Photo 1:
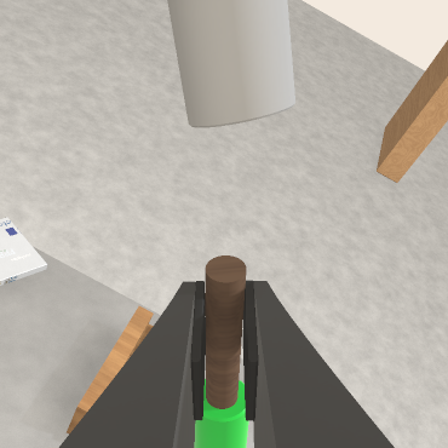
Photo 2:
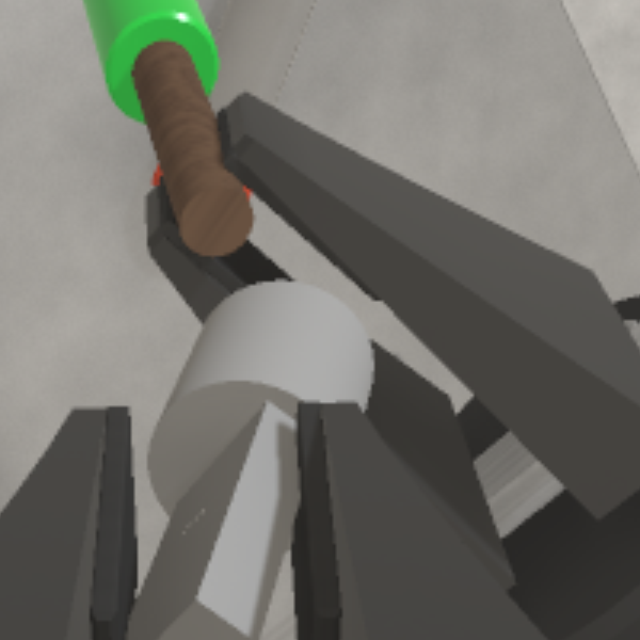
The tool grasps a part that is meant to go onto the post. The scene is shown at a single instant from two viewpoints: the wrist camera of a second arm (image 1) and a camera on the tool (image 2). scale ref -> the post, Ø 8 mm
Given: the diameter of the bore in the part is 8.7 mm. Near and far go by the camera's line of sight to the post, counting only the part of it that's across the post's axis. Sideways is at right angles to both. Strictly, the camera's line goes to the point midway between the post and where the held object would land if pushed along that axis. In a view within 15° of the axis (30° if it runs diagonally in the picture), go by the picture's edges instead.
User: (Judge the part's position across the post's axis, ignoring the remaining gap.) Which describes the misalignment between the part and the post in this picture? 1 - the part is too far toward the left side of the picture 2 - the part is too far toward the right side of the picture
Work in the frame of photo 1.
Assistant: 2
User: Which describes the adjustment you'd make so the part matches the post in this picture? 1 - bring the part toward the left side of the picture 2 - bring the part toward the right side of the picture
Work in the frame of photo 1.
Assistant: 1
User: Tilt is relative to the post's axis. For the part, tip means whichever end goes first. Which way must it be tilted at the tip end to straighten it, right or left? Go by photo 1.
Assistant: left
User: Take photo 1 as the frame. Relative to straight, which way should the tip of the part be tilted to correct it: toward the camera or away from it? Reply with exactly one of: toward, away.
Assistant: away
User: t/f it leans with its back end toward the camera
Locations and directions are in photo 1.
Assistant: false
